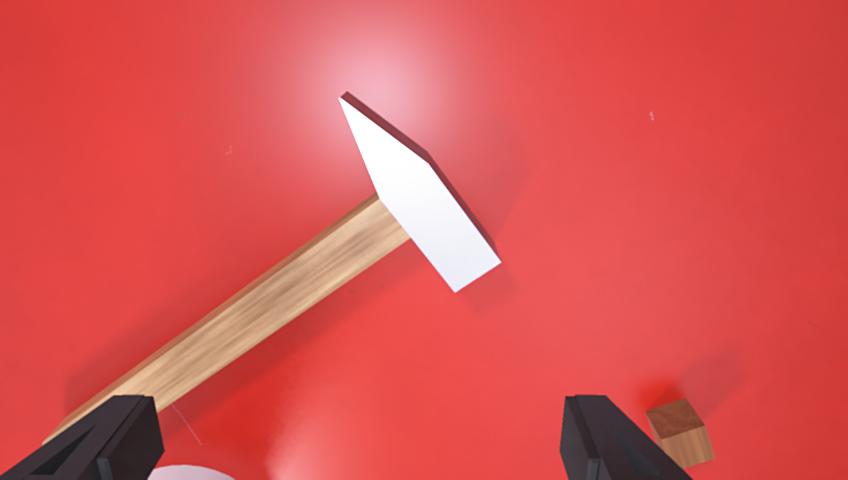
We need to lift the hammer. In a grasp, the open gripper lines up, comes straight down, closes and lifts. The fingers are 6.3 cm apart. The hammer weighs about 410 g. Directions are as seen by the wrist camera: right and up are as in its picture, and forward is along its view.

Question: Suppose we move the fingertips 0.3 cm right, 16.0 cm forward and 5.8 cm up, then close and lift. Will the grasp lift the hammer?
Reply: Yes

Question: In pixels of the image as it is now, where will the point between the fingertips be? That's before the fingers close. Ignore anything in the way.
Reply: [408, 172]
